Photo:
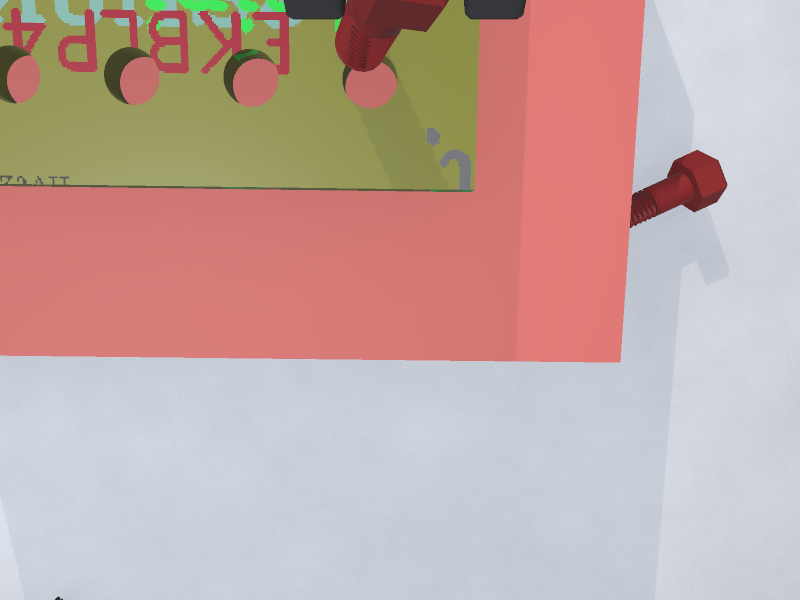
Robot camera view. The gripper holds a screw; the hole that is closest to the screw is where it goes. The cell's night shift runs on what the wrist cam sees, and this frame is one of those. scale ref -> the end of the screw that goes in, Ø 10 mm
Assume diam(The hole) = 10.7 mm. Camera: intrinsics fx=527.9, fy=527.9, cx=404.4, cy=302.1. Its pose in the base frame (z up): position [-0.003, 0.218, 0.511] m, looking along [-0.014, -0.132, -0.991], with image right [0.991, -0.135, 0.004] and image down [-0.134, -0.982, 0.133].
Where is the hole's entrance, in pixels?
(369, 79)
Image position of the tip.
(359, 45)
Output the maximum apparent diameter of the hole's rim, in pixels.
58 px
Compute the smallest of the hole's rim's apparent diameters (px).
55 px
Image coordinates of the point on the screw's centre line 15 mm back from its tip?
(377, 10)
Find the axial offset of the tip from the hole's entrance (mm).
1.4 mm
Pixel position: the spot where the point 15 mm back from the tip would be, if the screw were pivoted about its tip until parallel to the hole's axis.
(352, 13)
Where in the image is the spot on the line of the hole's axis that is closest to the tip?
(369, 77)
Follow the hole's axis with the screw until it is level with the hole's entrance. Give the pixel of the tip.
(360, 48)
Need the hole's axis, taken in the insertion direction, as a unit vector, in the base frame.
[0.00, 0.00, -1.00]
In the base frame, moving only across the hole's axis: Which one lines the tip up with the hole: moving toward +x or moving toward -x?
+x
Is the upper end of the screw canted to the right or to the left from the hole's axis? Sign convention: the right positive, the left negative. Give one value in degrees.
+16
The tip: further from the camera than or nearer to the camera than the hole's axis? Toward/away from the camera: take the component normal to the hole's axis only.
further
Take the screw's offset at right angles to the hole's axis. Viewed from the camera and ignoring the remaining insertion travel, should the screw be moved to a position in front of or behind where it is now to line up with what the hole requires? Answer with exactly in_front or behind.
in_front
